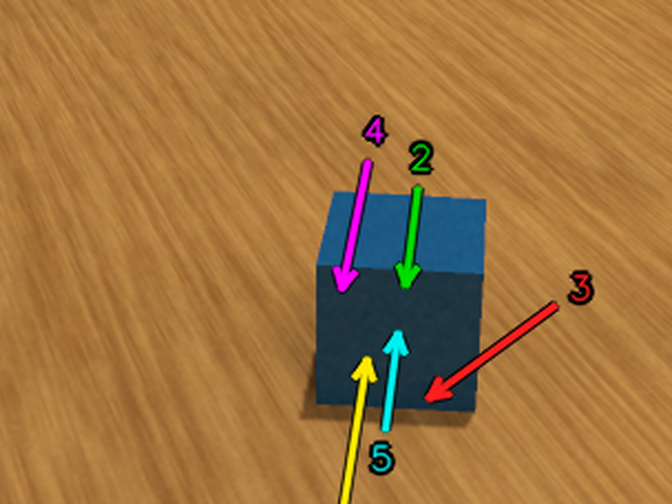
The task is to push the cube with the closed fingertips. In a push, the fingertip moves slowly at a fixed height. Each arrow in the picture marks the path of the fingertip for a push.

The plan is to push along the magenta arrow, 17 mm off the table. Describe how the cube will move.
It slides, and turns counterclockwise by about 45° (seen from above).
